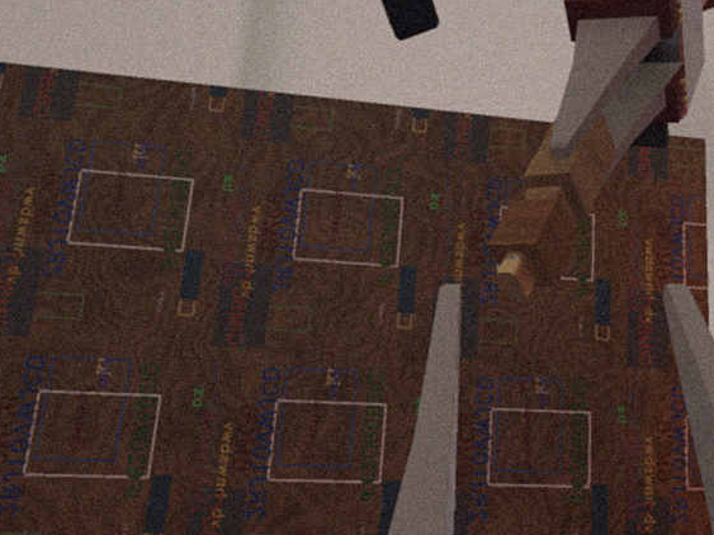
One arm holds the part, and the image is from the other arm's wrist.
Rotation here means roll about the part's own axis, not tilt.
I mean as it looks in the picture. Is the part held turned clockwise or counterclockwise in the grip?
counterclockwise

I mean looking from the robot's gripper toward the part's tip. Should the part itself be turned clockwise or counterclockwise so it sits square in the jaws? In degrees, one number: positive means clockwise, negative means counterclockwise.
-10

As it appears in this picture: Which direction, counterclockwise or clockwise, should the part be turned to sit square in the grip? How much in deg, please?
10° clockwise
